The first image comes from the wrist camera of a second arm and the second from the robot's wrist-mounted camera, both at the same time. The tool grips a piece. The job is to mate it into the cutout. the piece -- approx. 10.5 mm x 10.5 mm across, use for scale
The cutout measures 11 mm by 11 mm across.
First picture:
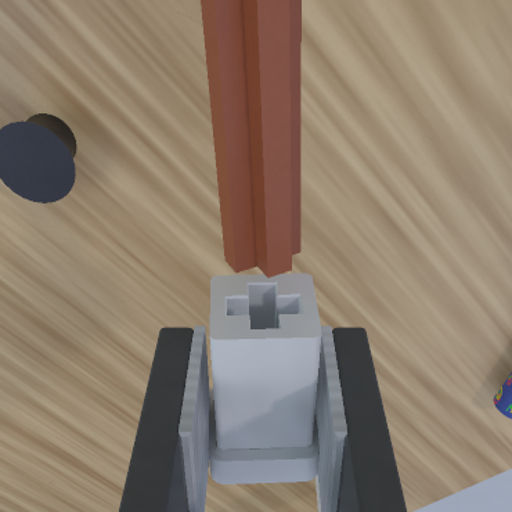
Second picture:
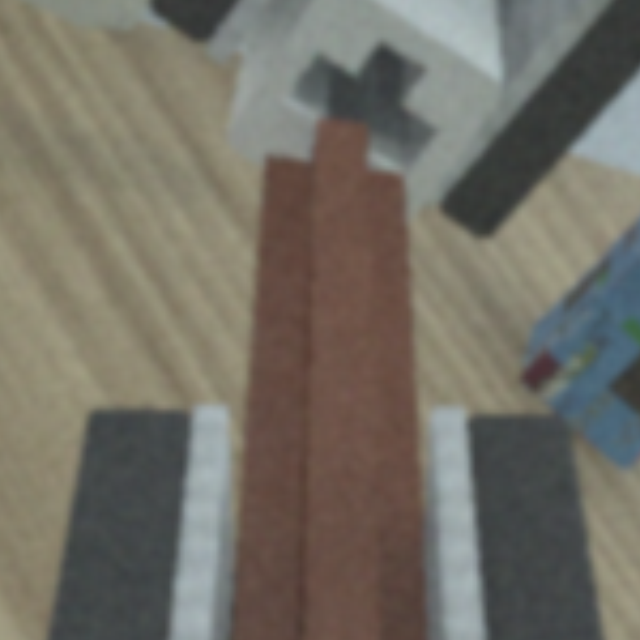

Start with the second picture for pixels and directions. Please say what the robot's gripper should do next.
Tilt the piece's tail end 2 degrees to the left, pivoting on its leading end. Roll it 24 degrees clockwise, as seen from its tail end. Shift the piece 0.19 cm to the right and 0.34 cm toward the viewer. Then push it straight in.
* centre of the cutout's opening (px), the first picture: [263, 304]
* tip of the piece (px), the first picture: [262, 256]
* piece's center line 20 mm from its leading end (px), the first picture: [256, 116]
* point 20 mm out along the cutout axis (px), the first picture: [264, 175]
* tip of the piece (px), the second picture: [332, 186]
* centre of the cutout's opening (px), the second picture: [363, 115]
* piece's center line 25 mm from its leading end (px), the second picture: [330, 357]
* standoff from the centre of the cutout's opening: 0.57 cm
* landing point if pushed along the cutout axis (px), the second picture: [335, 155]
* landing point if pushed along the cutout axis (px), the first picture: [262, 289]
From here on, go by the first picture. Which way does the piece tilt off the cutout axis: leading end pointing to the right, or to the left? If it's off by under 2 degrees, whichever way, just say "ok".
right
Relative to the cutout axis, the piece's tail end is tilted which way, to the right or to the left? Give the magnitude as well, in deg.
3 degrees left
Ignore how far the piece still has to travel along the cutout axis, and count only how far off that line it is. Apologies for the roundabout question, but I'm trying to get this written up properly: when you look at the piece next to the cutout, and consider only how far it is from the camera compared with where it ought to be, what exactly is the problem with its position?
It's too far from the camera
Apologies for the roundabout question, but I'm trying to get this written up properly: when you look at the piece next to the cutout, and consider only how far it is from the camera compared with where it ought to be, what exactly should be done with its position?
Move it closer to the camera
